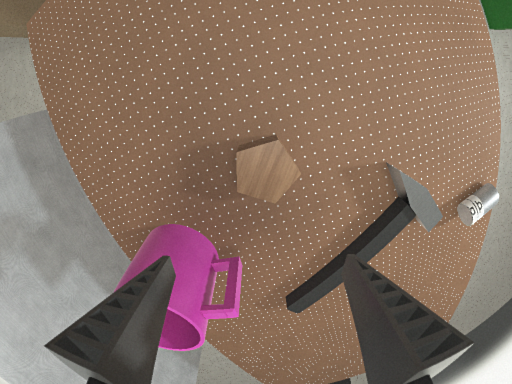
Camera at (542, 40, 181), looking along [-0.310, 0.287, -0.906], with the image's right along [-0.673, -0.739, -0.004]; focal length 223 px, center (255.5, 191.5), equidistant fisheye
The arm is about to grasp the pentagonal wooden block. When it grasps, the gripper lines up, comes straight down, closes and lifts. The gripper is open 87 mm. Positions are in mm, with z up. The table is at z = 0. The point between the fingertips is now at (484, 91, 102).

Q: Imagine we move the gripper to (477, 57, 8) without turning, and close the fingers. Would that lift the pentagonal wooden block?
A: No
